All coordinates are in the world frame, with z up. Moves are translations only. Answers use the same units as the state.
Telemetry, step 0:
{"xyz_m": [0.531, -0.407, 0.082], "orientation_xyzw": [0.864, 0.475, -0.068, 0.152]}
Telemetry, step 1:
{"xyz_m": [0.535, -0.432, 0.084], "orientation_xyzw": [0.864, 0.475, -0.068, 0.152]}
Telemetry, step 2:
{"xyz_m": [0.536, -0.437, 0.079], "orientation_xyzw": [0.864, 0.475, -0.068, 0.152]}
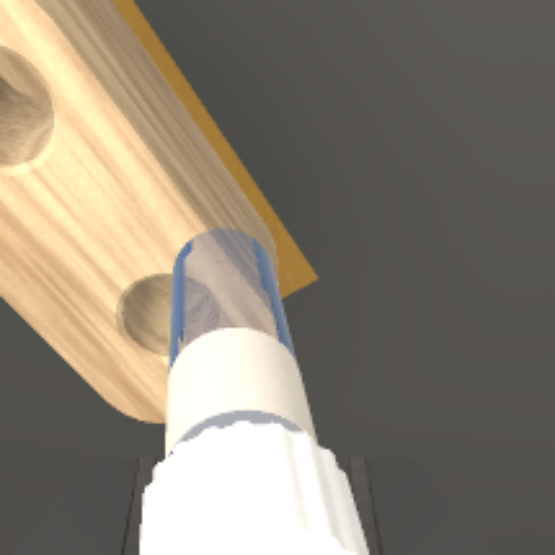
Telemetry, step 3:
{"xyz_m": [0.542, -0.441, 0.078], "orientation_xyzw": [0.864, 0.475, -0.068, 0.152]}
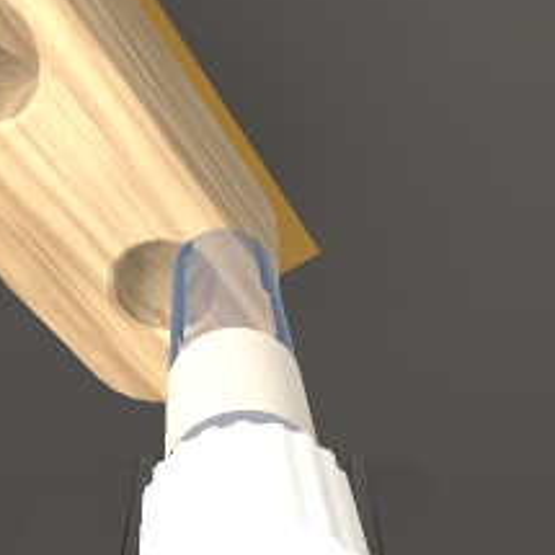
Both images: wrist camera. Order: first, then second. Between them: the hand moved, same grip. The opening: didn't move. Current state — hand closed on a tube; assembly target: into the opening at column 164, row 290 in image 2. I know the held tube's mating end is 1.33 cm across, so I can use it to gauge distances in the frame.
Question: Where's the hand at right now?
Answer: [0.542, -0.441, 0.078]
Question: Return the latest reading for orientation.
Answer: [0.864, 0.475, -0.068, 0.152]
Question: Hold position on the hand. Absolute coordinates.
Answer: [0.542, -0.441, 0.078]
